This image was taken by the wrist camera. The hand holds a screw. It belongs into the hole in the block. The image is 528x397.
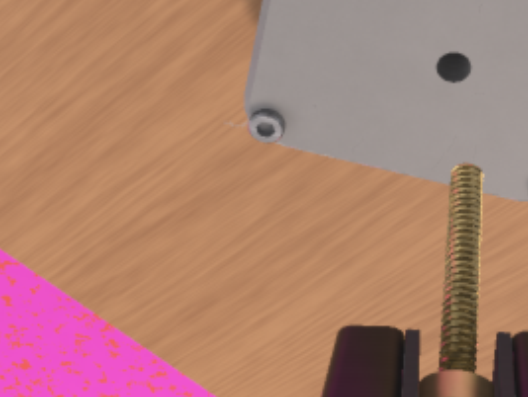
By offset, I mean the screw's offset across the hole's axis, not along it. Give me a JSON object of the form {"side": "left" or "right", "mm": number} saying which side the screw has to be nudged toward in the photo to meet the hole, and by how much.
{"side": "left", "mm": 2}
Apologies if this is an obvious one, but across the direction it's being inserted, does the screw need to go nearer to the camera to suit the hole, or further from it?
further
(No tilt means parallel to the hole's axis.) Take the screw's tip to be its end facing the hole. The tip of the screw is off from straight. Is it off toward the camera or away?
toward
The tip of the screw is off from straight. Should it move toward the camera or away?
away
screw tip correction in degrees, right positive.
-3
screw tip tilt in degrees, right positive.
3
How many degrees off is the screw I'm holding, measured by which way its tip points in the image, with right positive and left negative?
3°
